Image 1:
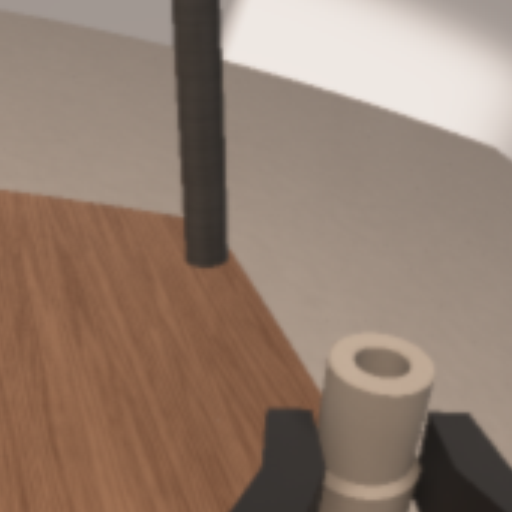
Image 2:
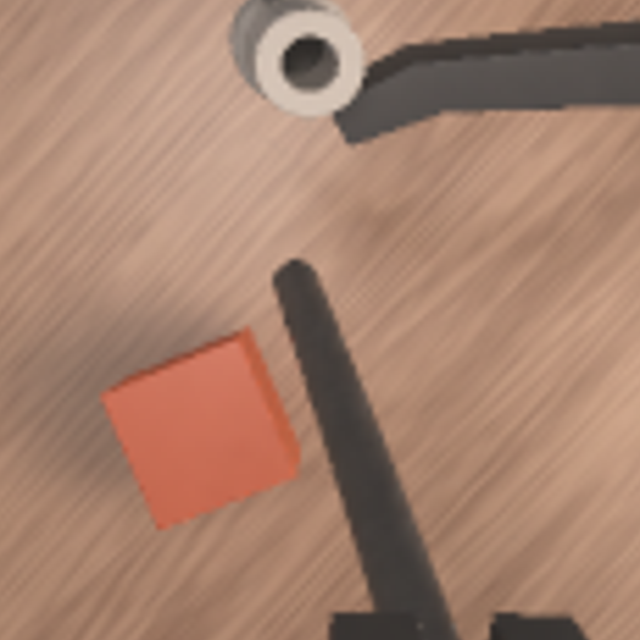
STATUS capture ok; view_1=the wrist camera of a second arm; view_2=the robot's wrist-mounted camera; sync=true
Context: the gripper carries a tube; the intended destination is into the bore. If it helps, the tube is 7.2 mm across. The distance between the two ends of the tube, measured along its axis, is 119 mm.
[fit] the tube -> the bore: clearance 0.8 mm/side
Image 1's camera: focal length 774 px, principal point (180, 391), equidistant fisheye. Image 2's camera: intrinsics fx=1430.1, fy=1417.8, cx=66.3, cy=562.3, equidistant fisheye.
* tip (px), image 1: (206, 258)
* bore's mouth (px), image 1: (382, 360)
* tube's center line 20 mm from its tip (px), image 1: (202, 145)
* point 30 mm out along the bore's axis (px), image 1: (413, 179)
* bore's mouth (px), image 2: (309, 64)
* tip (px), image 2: (295, 281)
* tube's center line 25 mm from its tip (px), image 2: (319, 345)
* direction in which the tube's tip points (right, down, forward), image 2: [0.01, -0.53, 0.85]
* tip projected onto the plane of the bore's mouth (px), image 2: (290, 268)
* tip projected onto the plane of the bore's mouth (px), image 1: (205, 295)
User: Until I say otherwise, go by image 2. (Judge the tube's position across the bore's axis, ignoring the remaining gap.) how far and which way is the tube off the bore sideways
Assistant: 1.4 mm left
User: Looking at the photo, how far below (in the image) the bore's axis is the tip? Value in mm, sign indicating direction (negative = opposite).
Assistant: 33.3
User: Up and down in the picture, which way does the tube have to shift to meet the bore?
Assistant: Up
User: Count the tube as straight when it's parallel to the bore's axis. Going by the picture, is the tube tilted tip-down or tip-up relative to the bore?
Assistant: tip-up
